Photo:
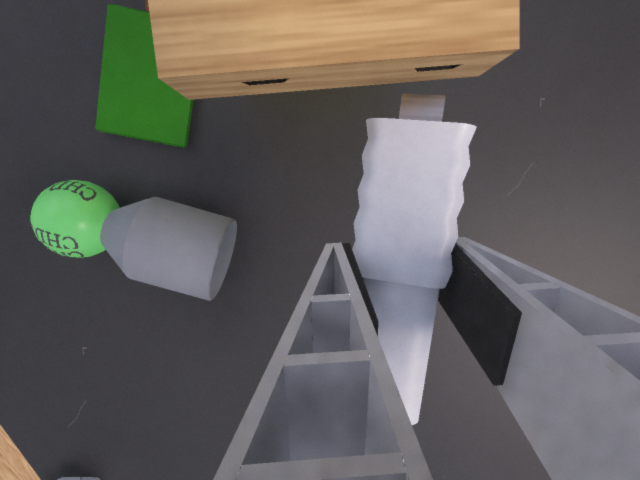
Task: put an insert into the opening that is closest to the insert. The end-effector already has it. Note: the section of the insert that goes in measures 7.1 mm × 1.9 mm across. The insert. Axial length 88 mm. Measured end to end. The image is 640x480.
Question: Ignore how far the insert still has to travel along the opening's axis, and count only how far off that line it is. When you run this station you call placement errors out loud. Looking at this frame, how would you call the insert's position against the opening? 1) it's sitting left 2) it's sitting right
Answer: 1
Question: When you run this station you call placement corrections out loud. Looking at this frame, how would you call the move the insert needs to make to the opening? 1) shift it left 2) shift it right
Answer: 2
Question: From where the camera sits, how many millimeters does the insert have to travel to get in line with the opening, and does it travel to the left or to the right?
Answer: 2 mm, to the right
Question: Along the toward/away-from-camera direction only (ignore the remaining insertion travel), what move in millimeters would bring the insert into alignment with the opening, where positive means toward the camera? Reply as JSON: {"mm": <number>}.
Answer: {"mm": 5}
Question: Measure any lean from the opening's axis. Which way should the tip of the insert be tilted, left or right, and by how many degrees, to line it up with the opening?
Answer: Left, 10 degrees
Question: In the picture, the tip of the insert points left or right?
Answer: right
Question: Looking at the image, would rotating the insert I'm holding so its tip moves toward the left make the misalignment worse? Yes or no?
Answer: No
